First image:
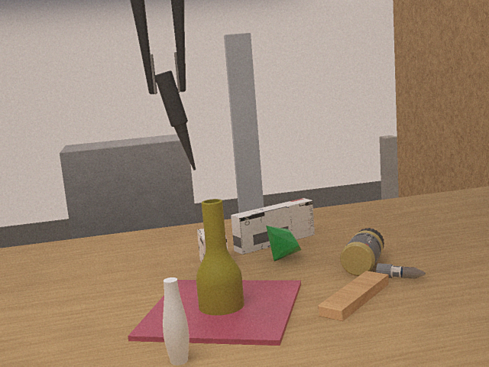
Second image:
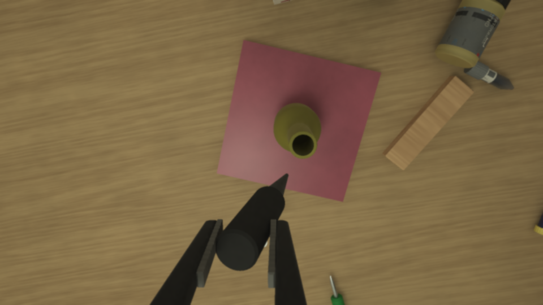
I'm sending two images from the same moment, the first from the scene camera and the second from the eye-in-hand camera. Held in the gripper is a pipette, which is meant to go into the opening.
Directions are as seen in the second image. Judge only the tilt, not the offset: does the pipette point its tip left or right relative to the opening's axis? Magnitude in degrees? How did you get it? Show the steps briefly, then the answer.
Tip at (286, 175)
50 mm back along its center line: (265, 206)
If it were straight, that would be at (289, 206)
The difference has a component of 23.5 px left
At about 2.19 px/mm, that's 23.5 / 2.19 = 10.7 mm
Its back end leans asin(10.7 / 50) = 12° that way, so its tip points right
=> Right, 12°
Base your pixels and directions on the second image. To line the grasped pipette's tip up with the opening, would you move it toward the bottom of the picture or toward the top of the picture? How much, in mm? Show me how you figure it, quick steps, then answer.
Tip at (286, 175), opening at (303, 145)
Gap along the axis ≈ 32.9 mm
Pushed straight in, it lands at (285, 161)
Its miss has a component of 16.8 px toward the bottom of the picture
Scale that way ≈ 1.39 px/mm
Offset = 16.8 / 1.39 = 12.1 mm
=> Up, 12.1 mm
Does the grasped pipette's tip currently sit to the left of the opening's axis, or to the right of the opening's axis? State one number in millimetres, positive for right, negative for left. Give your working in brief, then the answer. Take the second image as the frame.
Tip at (286, 175), opening at (303, 145)
Gap along the axis ≈ 32.9 mm
Pushed straight in, it lands at (285, 161)
Its miss has a component of 17.0 px left
Scale that way ≈ 1.43 px/mm
Offset = 17.0 / 1.43 = 11.9 mm
=> -11.9
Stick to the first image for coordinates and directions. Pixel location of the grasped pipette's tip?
(194, 170)
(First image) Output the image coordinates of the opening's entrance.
(211, 201)
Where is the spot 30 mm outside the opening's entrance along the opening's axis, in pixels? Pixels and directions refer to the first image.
(208, 169)
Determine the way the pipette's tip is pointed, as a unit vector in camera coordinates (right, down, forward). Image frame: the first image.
[0.29, 0.93, 0.21]
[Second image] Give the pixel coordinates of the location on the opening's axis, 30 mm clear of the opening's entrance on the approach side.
(306, 154)
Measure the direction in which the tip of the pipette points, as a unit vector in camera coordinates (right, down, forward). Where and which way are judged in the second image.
[0.24, -0.22, 0.95]
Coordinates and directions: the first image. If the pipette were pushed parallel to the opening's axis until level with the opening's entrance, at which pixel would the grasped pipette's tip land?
(198, 205)
